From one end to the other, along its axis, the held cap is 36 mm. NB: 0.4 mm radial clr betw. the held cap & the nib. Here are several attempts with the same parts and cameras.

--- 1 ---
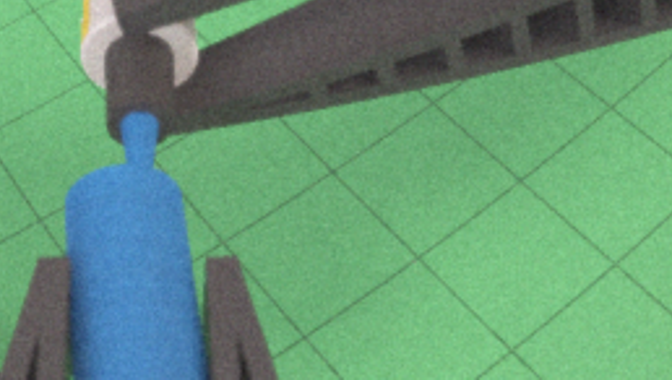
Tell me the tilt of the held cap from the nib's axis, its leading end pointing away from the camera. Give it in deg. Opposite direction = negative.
0.1
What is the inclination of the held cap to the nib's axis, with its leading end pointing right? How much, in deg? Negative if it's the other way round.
-4.4
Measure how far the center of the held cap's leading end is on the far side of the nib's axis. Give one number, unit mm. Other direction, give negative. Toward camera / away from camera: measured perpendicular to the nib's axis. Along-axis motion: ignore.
-6.1
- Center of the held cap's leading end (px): (123, 202)

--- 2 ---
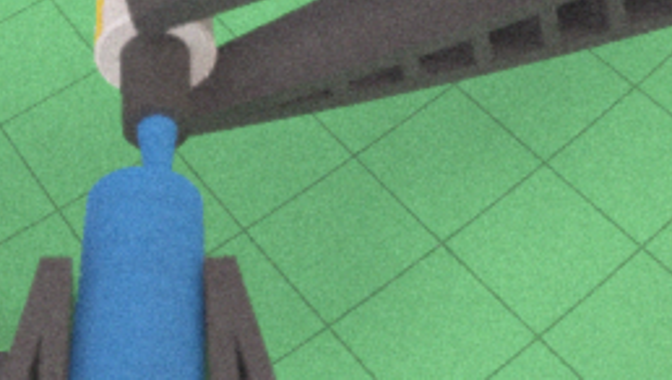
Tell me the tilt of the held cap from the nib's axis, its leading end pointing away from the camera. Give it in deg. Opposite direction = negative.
5.3
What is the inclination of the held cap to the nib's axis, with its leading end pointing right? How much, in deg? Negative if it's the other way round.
2.2
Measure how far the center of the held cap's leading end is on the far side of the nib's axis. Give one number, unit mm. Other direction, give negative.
-1.6
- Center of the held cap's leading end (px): (145, 206)

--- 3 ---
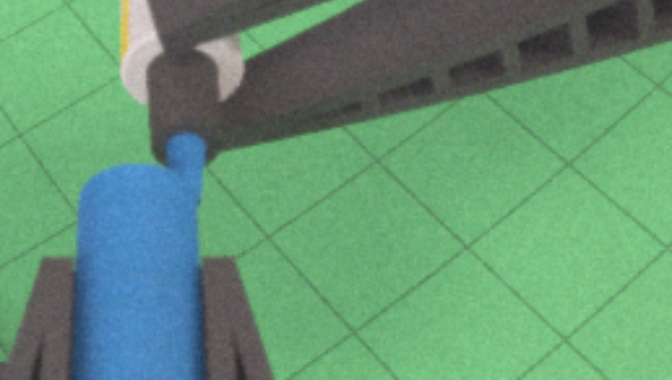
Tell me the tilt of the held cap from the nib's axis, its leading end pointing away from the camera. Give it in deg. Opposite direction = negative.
0.0
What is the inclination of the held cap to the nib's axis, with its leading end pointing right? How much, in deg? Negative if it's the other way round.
0.0
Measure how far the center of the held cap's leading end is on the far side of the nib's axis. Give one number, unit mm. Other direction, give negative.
-3.6
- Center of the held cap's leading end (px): (137, 200)

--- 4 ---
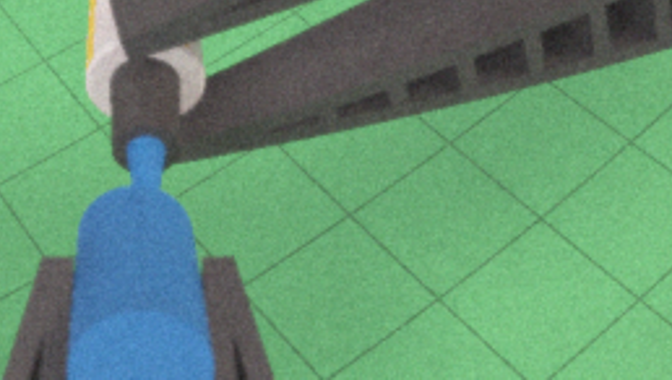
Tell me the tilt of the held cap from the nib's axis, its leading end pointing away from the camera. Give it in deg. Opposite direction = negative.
22.8
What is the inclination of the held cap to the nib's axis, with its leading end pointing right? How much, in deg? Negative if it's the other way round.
-1.1
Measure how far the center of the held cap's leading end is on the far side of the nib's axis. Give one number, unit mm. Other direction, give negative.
0.8
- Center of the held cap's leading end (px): (135, 236)

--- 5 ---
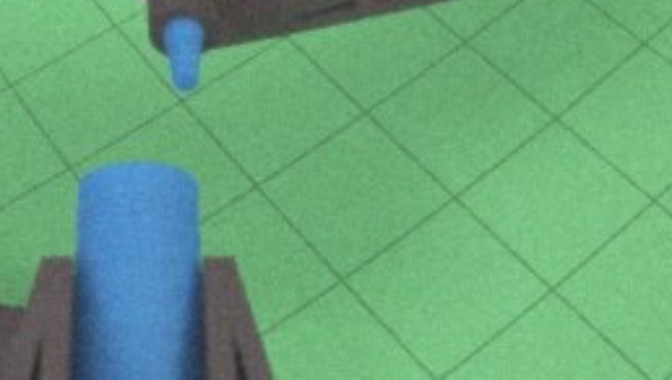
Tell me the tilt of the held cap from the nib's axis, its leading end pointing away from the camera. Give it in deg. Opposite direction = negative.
-17.0
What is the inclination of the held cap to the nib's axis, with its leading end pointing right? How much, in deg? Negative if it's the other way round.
0.7
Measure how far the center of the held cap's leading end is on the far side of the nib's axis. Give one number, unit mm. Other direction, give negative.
3.3
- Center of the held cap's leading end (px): (138, 185)

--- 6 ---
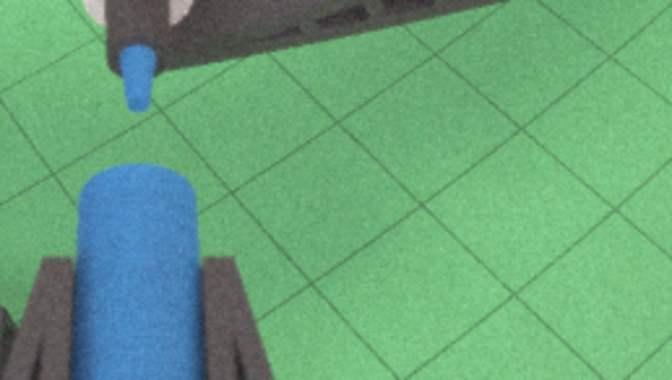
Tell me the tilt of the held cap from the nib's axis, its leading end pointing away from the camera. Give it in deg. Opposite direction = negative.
0.0
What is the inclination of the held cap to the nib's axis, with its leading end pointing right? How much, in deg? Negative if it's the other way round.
0.0
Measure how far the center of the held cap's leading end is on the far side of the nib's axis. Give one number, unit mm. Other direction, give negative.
-5.1
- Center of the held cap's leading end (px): (137, 200)

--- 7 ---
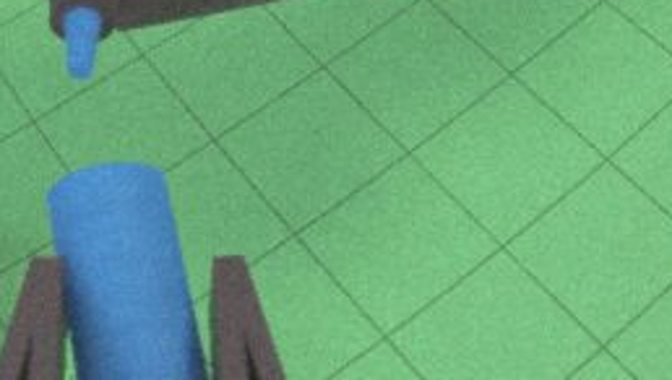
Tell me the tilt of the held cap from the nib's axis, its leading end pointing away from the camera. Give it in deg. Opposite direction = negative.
-13.2
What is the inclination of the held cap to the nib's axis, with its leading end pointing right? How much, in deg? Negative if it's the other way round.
-10.7
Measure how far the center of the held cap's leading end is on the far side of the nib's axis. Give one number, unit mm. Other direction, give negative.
-0.3
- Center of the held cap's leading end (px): (106, 187)

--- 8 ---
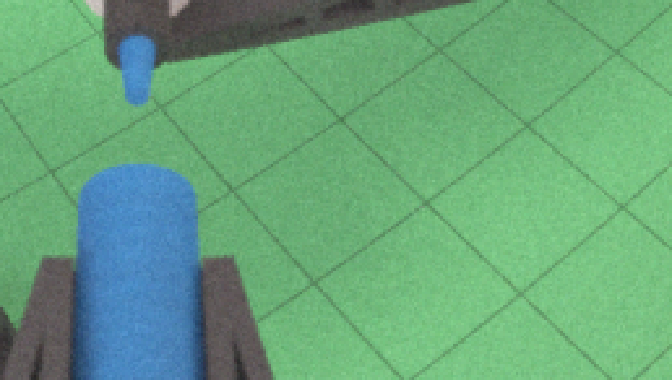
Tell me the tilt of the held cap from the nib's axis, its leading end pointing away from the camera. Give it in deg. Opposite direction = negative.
0.0
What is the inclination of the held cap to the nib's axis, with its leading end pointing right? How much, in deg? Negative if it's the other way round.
0.0
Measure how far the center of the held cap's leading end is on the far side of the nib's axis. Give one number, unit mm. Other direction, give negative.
0.0
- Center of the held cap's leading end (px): (137, 200)
